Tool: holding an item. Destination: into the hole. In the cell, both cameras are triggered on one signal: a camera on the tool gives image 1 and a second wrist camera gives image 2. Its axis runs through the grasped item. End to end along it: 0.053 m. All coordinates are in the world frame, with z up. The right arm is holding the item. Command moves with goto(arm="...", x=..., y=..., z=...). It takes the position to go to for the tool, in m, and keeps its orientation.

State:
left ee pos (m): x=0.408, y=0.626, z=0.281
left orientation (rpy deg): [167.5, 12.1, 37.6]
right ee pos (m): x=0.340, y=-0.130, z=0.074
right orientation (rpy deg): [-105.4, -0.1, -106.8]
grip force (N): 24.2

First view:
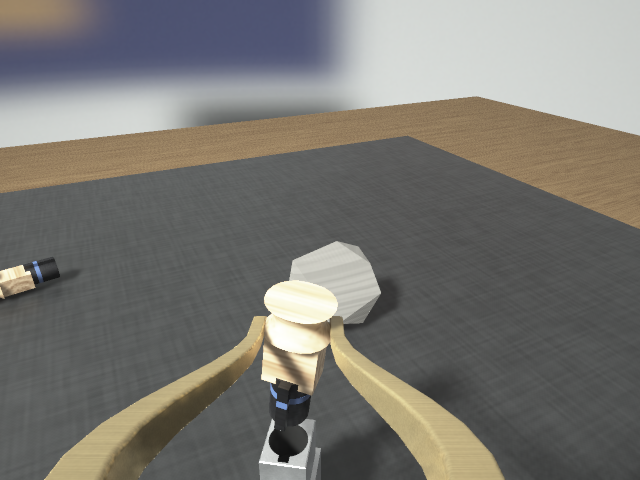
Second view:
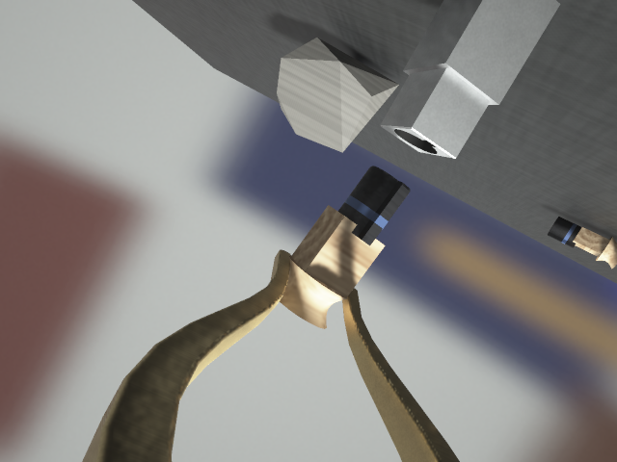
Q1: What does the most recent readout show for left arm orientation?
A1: [167.5, 12.1, 37.6]
